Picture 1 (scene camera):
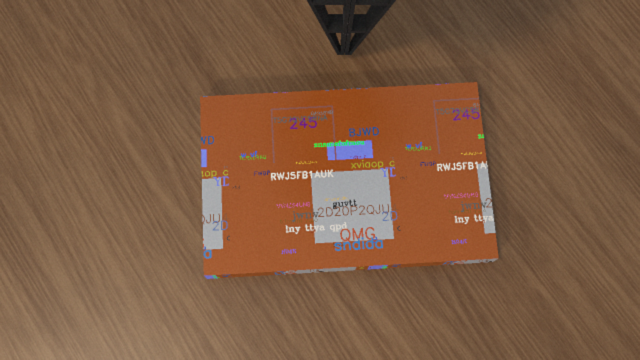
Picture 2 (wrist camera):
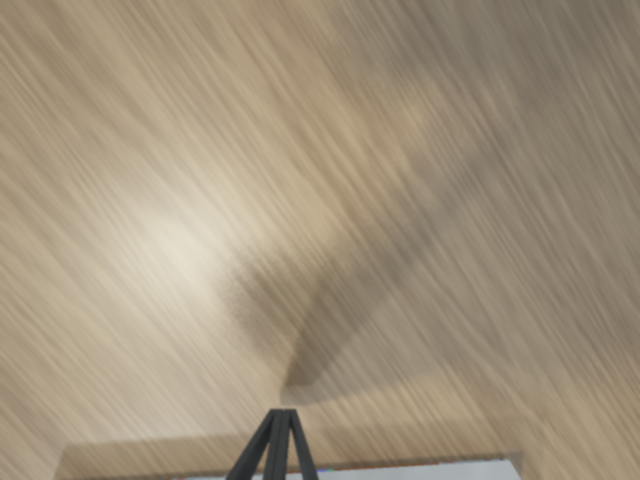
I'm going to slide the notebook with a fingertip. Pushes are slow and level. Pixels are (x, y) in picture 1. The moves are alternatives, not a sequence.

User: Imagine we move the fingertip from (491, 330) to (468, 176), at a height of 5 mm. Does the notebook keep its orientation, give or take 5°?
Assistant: No.

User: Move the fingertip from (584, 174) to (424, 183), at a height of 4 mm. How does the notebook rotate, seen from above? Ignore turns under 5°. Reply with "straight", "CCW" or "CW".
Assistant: straight

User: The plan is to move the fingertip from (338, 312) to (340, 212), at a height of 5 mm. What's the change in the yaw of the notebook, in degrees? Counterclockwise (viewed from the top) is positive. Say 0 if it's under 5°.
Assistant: 0

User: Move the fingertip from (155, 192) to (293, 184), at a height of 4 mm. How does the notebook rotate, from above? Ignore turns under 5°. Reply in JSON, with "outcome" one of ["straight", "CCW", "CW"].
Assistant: {"outcome": "straight"}

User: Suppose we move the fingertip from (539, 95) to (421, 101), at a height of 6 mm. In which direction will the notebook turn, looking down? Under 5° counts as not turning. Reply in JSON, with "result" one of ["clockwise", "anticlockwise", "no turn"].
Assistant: {"result": "anticlockwise"}

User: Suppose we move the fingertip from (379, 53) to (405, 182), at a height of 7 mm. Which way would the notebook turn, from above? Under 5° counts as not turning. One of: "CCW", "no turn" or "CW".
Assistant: CW

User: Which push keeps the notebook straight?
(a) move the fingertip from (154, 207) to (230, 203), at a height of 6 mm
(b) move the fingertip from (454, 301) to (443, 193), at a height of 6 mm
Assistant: (a)

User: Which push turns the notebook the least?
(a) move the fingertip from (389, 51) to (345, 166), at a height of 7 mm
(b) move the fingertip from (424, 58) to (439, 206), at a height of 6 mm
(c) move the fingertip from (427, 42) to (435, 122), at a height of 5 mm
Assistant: (a)

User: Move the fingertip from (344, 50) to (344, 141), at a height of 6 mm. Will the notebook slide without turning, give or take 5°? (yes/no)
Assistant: yes
